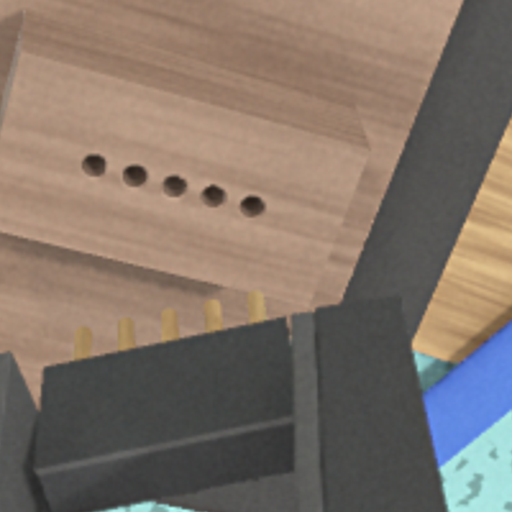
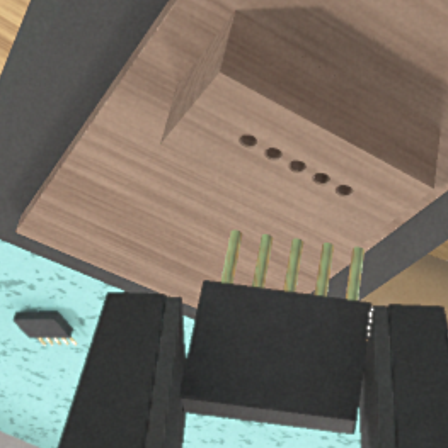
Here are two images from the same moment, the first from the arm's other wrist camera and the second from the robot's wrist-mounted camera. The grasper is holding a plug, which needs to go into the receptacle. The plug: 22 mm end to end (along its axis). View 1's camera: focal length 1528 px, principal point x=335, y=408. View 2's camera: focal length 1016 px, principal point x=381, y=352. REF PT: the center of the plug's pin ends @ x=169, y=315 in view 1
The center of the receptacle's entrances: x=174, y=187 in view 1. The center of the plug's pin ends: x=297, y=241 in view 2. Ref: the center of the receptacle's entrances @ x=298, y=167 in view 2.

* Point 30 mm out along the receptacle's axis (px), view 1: x=193, y=379
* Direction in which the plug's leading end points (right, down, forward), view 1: [-0.11, -0.53, 0.84]
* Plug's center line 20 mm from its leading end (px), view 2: x=271, y=400
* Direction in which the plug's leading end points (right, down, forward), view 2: [0.10, -0.89, 0.45]
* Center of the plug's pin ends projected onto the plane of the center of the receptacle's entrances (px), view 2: x=315, y=148
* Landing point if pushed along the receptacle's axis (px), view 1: x=162, y=233

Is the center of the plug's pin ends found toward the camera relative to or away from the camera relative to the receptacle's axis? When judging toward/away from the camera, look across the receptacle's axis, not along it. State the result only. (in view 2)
Toward

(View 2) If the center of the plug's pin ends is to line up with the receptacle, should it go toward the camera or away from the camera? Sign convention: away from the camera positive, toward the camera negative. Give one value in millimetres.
4.2

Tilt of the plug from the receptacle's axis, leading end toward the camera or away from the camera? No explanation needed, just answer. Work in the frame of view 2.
Toward

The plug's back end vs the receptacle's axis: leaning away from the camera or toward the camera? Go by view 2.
Away

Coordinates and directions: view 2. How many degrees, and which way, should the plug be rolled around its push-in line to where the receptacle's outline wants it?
29.5° clockwise.

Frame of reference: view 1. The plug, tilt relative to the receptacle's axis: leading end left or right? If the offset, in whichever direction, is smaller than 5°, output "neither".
neither
